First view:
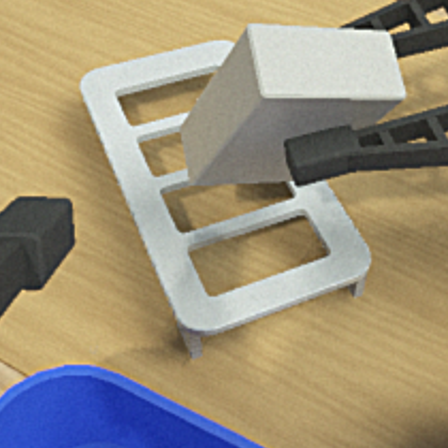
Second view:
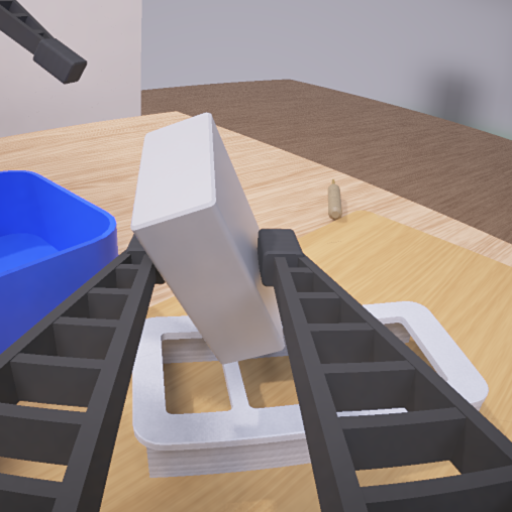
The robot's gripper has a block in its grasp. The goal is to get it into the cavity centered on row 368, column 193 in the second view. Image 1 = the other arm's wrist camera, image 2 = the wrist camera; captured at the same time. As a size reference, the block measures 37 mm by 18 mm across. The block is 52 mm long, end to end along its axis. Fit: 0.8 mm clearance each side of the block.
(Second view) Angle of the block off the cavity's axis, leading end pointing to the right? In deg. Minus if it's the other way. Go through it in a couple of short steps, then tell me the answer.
Leading end at (247, 305)
50 mm back along its center line: (177, 170)
If it were straight, that would be at (259, 133)
The difference has a component of 79.5 px to the left
At about 4.32 px/mm, that's 79.5 / 4.32 = 18.4 mm
Its back end leans asin(18.4 / 50) = 22° that way, so its leading end points to the right
Answer: 22
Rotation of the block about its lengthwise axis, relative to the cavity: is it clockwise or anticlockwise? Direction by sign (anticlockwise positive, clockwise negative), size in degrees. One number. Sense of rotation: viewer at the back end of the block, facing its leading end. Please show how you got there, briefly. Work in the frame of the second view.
Across its leading end, its midline runs from (219, 312) to (275, 297)
Matched to the cavity, that would run from (220, 315) to (274, 294)
So it's rolled about 8° clockwise
Answer: -8
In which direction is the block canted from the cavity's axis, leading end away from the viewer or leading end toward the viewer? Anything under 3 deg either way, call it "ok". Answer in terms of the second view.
away
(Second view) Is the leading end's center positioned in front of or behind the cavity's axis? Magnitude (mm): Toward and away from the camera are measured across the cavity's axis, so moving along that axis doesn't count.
0.0 mm
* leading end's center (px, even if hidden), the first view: (247, 153)
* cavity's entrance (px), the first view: (259, 250)
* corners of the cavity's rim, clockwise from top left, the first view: (184, 246), (304, 207), (333, 254), (208, 299)
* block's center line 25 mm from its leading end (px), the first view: (282, 114)
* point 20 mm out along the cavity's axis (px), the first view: (260, 206)
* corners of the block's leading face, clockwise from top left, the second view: (217, 268), (268, 253), (283, 349), (222, 364)
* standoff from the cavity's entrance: 25.4 mm
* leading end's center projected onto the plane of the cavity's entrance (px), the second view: (241, 371)
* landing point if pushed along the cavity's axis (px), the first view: (247, 211)
